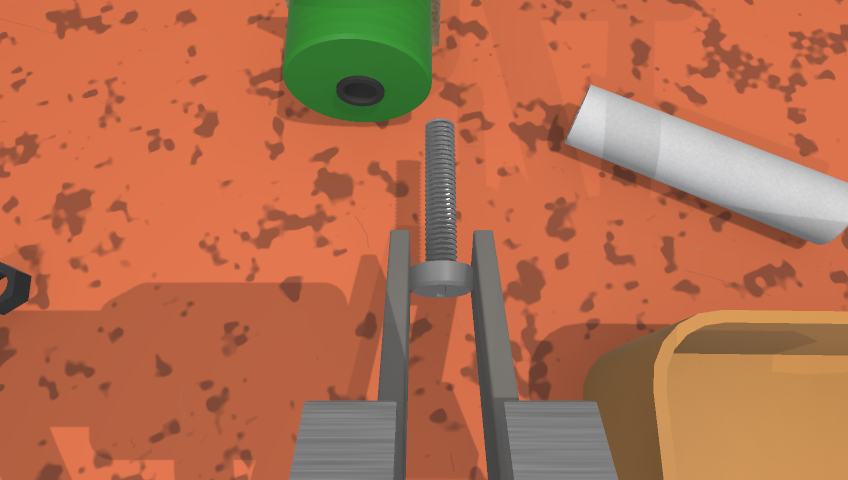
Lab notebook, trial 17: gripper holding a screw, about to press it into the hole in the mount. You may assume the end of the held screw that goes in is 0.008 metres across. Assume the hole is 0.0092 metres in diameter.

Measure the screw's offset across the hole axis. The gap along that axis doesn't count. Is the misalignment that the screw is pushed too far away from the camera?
No

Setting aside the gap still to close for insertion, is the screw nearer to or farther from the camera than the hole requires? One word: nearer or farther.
nearer

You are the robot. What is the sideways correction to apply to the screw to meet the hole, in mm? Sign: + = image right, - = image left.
-21.9 mm

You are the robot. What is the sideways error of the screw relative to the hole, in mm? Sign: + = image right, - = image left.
+21.9 mm

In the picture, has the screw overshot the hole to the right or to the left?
It has overshot to the right.
